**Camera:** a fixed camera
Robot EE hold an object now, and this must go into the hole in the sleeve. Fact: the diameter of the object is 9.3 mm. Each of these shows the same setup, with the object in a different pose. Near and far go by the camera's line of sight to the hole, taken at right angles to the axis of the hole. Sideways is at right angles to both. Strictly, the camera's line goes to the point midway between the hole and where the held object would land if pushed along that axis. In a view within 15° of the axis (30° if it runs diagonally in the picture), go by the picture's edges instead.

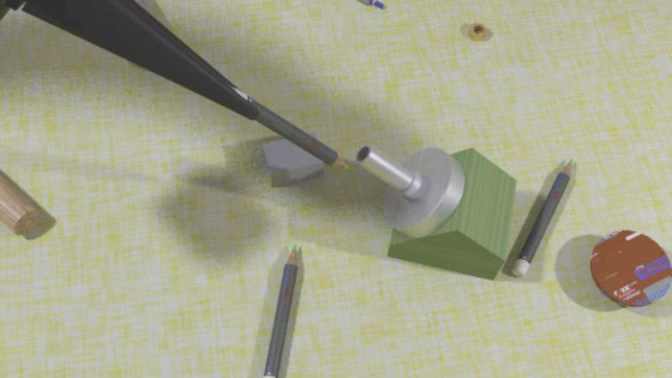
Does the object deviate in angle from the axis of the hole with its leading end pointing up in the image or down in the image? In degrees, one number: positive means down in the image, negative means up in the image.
-0.5
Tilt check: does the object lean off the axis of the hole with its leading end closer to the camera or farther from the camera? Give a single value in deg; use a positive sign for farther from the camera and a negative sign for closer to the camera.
12.9
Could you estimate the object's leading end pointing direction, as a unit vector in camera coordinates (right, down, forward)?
[0.63, 0.36, 0.69]
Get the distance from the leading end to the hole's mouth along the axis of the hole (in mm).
2.4 mm

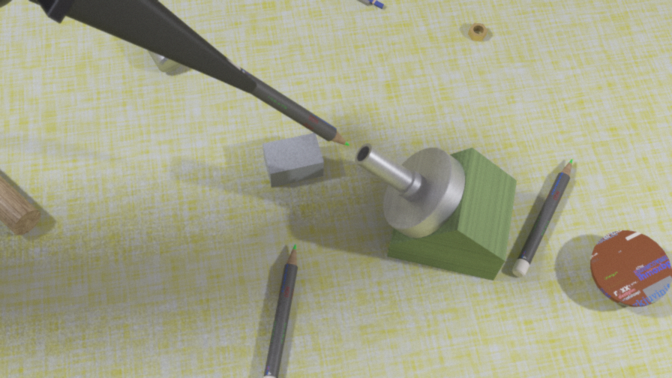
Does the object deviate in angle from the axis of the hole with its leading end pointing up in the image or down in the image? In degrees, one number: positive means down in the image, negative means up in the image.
-1.2
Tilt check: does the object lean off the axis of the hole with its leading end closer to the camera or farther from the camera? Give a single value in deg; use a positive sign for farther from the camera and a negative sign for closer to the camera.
10.6
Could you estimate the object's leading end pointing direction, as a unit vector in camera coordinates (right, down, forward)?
[0.66, 0.37, 0.66]
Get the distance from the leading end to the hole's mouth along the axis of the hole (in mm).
14.3 mm

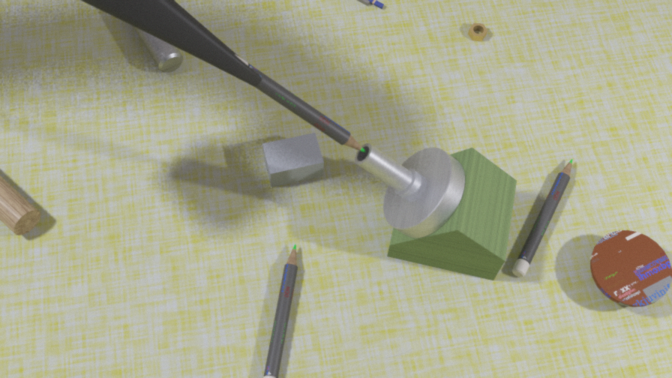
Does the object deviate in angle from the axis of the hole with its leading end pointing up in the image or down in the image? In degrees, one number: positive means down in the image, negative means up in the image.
0.2
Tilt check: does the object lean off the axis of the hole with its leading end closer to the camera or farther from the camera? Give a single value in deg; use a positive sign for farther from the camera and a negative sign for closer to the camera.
-3.8
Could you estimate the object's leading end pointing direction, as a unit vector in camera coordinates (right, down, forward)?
[0.75, 0.48, 0.45]
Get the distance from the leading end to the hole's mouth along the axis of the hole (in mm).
0.2 mm
